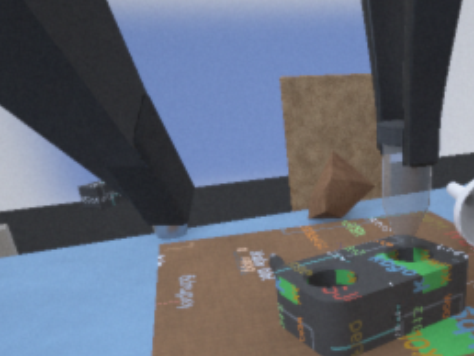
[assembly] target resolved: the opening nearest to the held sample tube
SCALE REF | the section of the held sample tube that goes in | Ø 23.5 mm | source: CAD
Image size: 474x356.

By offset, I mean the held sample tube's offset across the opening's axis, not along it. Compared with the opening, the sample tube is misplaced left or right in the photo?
Left

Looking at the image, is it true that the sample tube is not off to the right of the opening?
Yes
